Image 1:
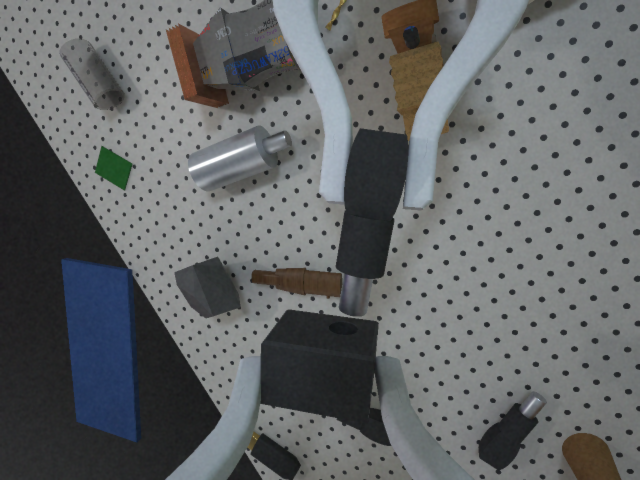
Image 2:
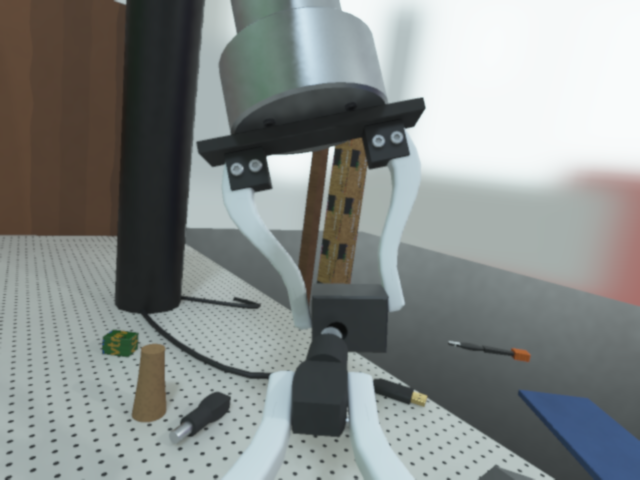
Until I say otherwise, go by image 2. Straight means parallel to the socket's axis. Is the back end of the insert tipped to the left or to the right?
left

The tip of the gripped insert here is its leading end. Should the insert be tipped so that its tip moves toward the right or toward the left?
Its tip should move toward the left.

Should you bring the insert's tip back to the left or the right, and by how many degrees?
The left, 5°

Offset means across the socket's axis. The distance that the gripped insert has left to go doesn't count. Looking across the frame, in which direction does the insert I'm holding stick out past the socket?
To the left.

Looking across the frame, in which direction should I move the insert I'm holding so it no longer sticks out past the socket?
To the right.

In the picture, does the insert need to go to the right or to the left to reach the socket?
It needs to go to the right.

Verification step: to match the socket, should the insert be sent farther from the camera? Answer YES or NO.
YES

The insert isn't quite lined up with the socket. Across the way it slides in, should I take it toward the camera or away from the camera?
away

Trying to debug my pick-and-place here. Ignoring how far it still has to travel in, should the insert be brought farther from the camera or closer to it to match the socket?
Farther
